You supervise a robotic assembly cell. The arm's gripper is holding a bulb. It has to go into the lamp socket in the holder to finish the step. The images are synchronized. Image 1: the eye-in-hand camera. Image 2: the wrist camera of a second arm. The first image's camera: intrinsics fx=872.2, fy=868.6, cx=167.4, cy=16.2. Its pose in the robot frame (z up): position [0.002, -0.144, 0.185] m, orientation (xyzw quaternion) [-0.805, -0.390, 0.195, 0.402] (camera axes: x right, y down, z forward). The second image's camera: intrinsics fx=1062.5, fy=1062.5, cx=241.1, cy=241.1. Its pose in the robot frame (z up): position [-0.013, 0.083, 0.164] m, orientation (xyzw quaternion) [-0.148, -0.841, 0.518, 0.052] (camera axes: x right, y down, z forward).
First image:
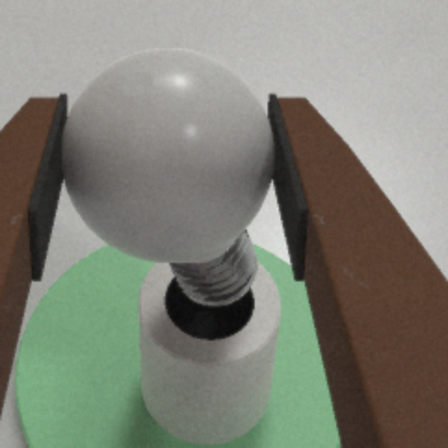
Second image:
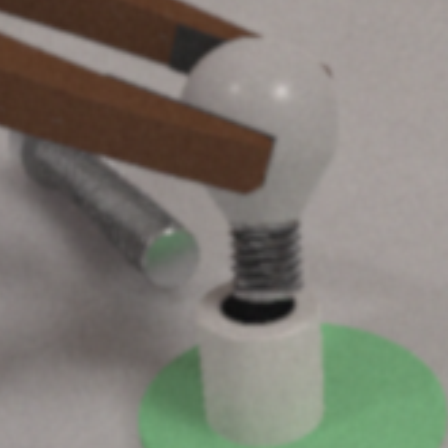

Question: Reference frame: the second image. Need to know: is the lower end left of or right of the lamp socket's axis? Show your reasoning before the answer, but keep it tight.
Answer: Lower end at (267, 291), lamp socket at (257, 305)
Gap along the axis ≈ 4.3 mm
Pushed straight in, it lands at (269, 310)
Its miss has a component of 11.1 px right
Scale that way ≈ 5.26 px/mm
Offset = 11.1 / 5.26 = 2.1 mm
Answer: right
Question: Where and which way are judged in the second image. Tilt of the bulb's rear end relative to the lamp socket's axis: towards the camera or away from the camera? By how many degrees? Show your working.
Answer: If it were straight, the bulb would be seen about 60° from end-on
It's seen about 76° from end-on
Its rear end leans 76 - 60 = 16° away from the camera, so its lower end points towards the camera
Answer: away, 16°
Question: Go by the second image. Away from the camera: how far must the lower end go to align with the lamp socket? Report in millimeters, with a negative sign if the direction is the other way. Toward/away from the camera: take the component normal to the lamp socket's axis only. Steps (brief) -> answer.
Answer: The second image: lower end at (267, 291), lamp socket at (257, 305)
The first image: lower end at (217, 270), lamp socket at (209, 300)
Let g be the gap along the axis, d the offset away from the second image's camera, and s the offset to the right in the second image
s ≈ 2.1 mm
In the second image it looks 2.5 mm out along the axis: 0.86 g + 0.51 d = 2.5
In the first image it looks 1.2 mm across the axis (right is positive): -0.9 d - 0.44 s = 1.2
Solving: g = 4.3 mm, d = -2.4 mm
Answer: 2.4
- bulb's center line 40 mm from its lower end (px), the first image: (151, 116)
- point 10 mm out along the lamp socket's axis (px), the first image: (211, 262)
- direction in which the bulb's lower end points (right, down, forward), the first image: [0.26, 0.71, 0.65]
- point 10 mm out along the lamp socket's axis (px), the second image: (254, 259)
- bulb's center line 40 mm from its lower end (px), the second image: (256, 75)
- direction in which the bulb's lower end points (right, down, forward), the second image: [0.06, 0.98, 0.19]
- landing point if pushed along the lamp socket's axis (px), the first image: (217, 285)
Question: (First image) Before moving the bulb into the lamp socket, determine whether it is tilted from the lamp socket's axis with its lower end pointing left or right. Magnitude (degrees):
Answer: right, 15°
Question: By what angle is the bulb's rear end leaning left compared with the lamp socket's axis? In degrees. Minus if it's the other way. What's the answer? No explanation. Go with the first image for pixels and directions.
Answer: 15
